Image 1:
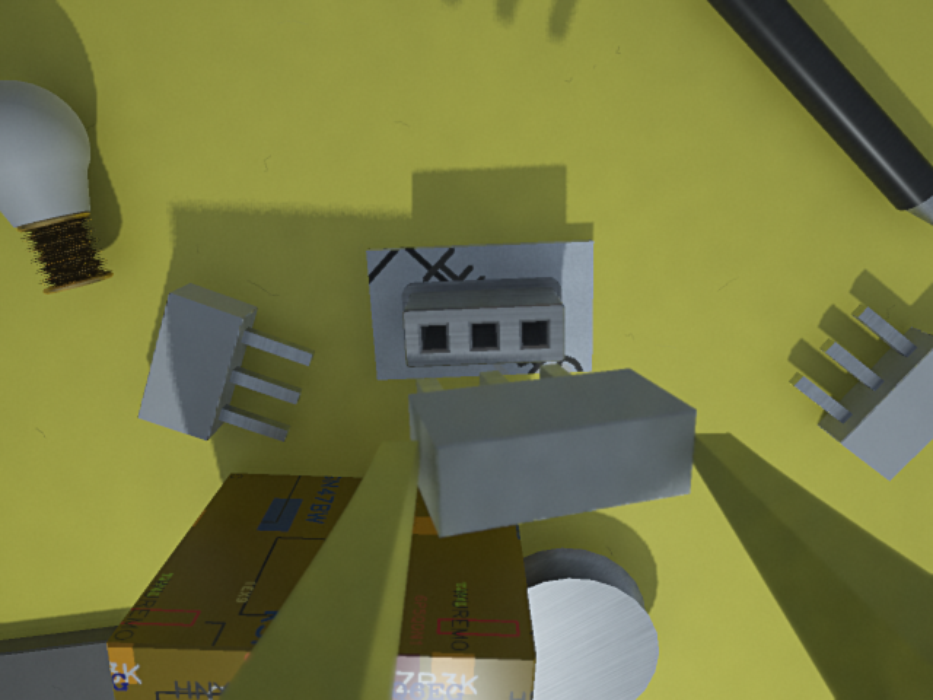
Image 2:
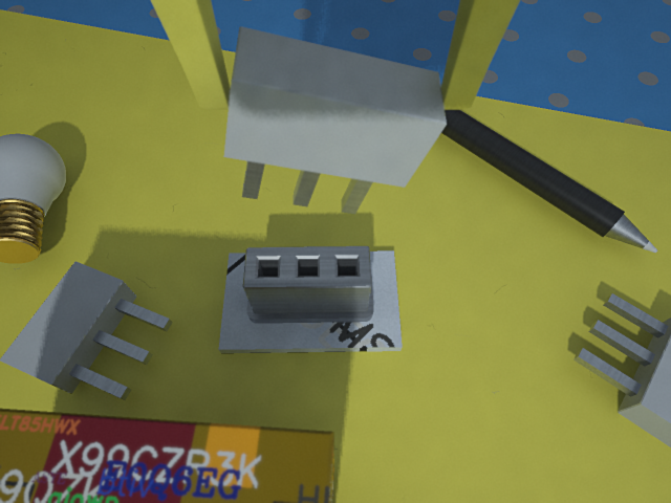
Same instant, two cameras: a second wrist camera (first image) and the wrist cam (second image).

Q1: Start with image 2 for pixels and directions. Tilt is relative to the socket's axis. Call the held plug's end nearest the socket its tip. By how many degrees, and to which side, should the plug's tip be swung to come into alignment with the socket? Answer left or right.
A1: 14.9 degrees, right
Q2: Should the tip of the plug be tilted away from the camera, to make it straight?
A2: No
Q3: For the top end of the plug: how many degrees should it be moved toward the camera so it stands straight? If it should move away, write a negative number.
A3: -2.3°
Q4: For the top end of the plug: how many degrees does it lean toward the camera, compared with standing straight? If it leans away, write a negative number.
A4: +2.3°
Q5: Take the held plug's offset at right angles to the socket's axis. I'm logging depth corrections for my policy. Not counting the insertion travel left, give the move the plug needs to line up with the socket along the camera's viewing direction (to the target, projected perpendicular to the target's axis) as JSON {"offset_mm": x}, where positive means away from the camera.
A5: {"offset_mm": -0.7}
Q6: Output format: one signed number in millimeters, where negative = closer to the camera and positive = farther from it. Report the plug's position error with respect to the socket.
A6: 0.7
